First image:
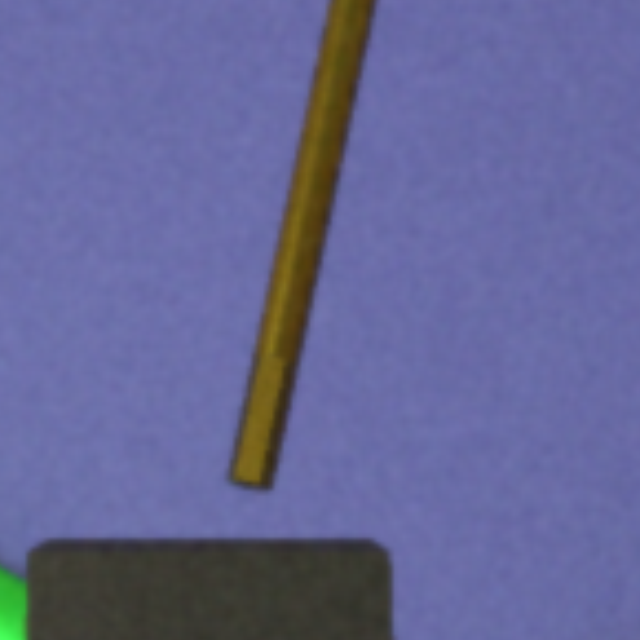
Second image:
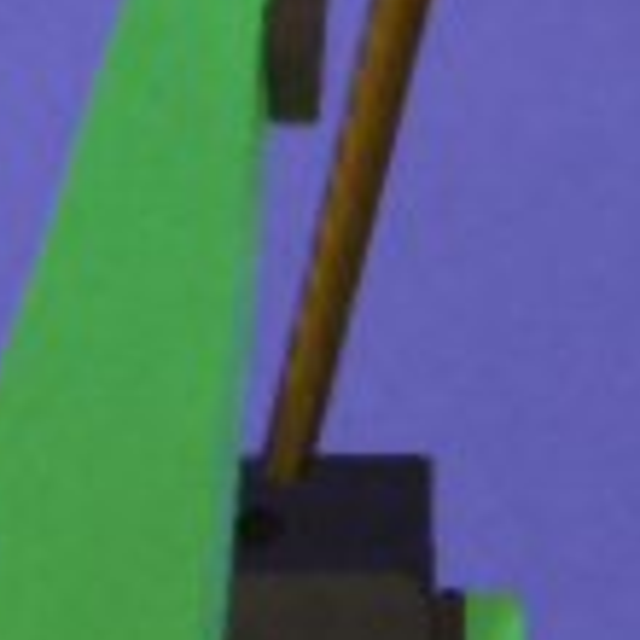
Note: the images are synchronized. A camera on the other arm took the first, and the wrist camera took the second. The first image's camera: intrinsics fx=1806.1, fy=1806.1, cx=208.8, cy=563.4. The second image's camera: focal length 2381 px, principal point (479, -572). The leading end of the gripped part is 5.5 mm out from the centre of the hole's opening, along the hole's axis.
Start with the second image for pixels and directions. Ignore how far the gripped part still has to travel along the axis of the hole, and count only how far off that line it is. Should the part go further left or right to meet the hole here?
left
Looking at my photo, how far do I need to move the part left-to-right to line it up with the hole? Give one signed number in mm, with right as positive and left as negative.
-2.2 mm
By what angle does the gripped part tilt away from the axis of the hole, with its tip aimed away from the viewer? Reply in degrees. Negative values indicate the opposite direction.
12.4
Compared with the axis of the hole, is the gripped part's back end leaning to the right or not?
yes
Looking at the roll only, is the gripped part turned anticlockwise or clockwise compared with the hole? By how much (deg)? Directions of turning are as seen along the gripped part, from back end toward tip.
Unclear from this view: probably between 2.0 deg clockwise and 33.0 deg anticlockwise. A closer look or another angle would help.
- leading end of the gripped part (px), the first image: (249, 487)
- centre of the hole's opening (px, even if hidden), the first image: (220, 555)
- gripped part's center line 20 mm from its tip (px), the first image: (302, 239)
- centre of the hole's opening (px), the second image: (257, 526)
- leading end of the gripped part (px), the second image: (285, 464)
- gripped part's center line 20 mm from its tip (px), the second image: (333, 268)
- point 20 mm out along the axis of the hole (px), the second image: (246, 290)
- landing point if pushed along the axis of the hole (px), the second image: (287, 527)
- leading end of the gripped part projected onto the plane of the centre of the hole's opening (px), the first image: (249, 555)
